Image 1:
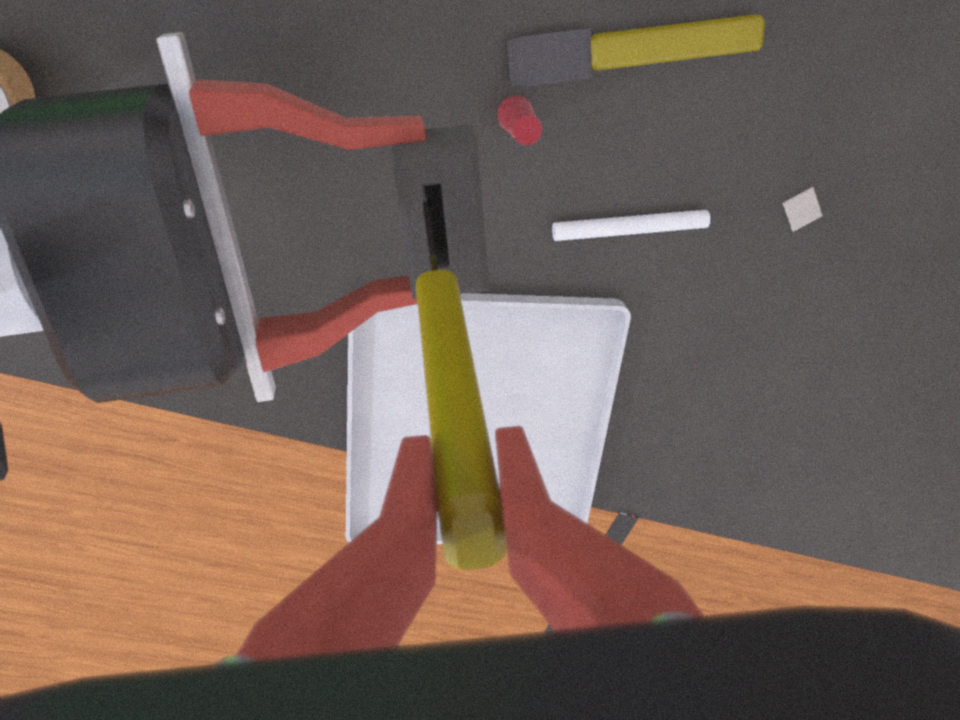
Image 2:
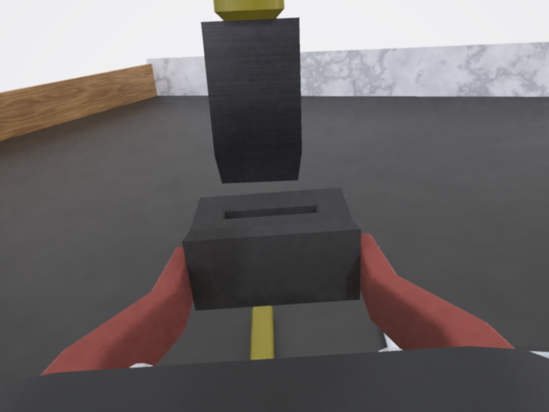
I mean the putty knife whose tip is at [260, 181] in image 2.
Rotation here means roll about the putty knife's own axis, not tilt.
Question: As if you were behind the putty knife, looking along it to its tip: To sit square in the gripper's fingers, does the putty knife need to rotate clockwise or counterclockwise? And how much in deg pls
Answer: 0°
